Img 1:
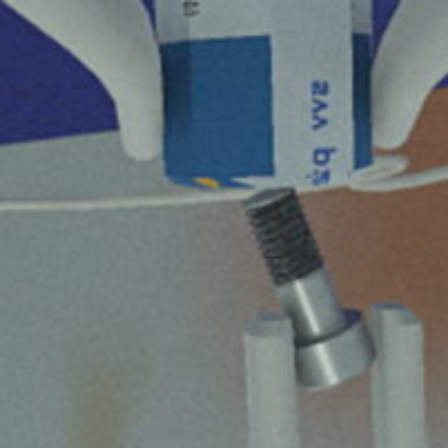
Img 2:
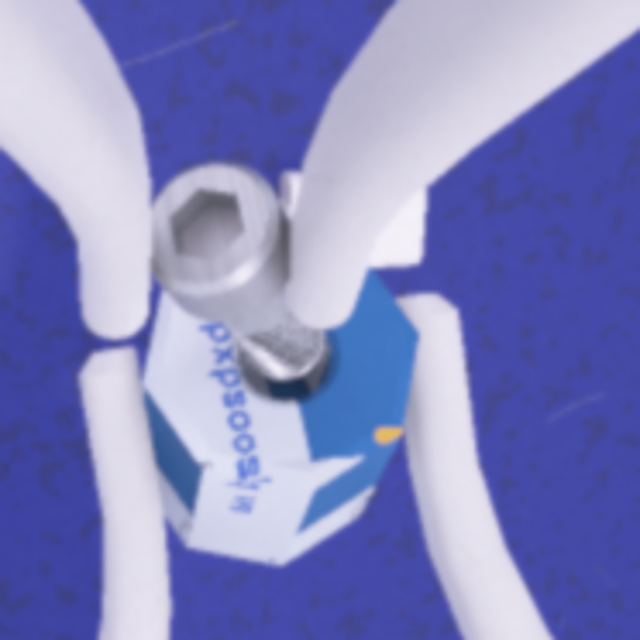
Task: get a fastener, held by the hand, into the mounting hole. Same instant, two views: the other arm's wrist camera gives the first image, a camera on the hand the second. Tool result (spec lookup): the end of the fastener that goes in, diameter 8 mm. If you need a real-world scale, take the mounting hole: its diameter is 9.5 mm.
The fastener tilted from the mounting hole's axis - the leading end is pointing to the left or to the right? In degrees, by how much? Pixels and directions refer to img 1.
20° left
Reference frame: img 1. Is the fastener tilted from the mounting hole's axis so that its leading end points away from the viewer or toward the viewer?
toward
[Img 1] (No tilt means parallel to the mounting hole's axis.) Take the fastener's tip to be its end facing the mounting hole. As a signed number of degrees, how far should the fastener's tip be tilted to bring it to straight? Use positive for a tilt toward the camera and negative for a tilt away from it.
-6°
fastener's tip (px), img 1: (267, 193)
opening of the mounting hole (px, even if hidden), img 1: (267, 180)
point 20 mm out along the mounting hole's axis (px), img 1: (271, 324)
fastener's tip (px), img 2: (286, 343)
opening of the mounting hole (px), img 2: (284, 354)
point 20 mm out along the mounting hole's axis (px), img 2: (309, 271)
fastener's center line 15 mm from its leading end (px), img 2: (246, 283)
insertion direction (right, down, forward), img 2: [0.01, 0.21, 0.98]
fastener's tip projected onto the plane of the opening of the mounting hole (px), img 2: (284, 350)
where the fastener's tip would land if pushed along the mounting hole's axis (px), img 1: (266, 180)
